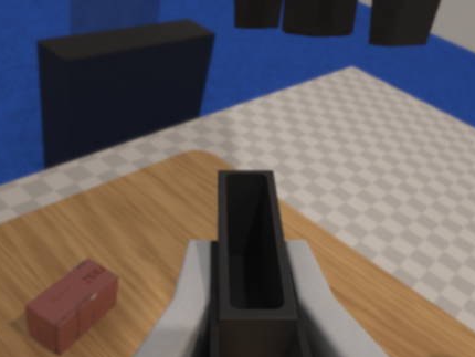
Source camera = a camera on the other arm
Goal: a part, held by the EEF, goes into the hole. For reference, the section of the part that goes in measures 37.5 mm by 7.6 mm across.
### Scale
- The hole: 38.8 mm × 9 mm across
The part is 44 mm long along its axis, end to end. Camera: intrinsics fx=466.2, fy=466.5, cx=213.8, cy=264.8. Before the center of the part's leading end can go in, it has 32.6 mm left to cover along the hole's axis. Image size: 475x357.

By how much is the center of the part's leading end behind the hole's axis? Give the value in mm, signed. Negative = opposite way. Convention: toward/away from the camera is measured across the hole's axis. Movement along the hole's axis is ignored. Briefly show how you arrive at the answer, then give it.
Leading end at (316, 34), hole at (250, 230)
Gap along the axis ≈ 32.6 mm
Pushed straight in, it lands at (291, 206)
Its miss has a component of 27.8 px away from the viewer
Scale that way ≈ 3.2 px/mm
Offset = 27.8 / 3.2 = 8.7 mm
Answer: 8.7
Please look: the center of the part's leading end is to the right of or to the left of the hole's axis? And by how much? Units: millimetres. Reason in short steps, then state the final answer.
Leading end at (316, 34), hole at (250, 230)
Gap along the axis ≈ 32.6 mm
Pushed straight in, it lands at (291, 206)
Its miss has a component of 37.7 px to the right
Scale that way ≈ 5.16 px/mm
Offset = 37.7 / 5.16 = 7.3 mm
Answer: 7.3 mm right
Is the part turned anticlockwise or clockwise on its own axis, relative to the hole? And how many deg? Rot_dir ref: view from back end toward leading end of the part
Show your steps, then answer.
Across its leading end, its midline runs from (297, 35) to (334, 34)
Matched to the hole, that would run from (291, 34) to (341, 35)
So it's rolled about 32° anticlockwise
Answer: 32 degrees anticlockwise
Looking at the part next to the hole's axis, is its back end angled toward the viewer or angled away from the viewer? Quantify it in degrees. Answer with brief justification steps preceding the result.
If it were straight, the part would be seen about 72° from end-on
It's seen about 86° from end-on
Its back end leans 86 - 72 = 14° away from the viewer, so its leading end points toward the viewer
Answer: 14 degrees away
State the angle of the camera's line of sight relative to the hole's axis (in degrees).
50
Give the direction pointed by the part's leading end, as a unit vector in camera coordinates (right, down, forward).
[-0.02, 0.86, 0.51]
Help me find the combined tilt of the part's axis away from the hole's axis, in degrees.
14
